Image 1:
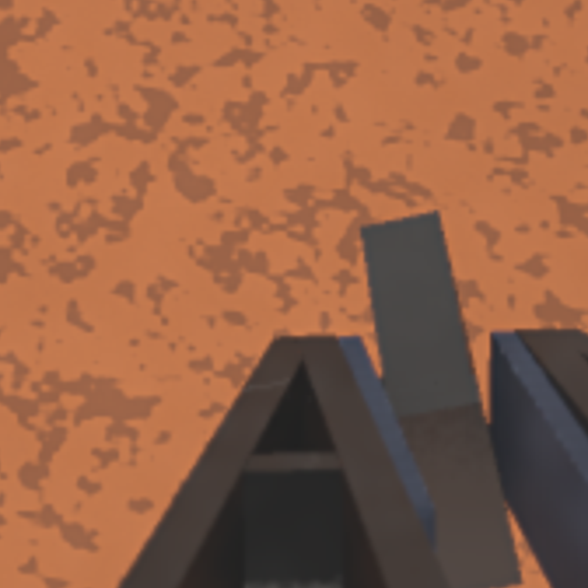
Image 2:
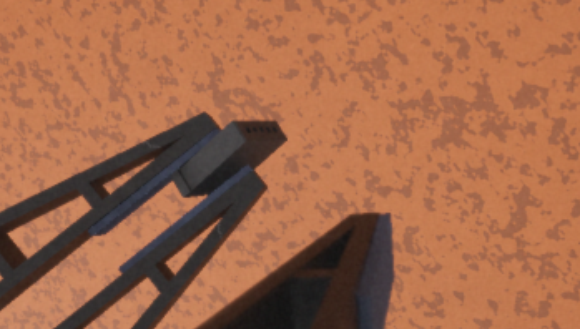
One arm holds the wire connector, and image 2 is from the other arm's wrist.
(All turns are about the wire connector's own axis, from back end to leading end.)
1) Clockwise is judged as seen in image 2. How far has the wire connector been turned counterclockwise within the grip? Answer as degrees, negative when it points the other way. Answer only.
-14
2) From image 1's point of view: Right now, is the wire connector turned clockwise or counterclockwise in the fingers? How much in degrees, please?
counterclockwise, 14 deg
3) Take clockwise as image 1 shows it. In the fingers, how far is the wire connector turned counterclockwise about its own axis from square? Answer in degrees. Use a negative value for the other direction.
14
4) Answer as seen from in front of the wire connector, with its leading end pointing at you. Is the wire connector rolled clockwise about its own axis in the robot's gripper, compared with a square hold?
yes
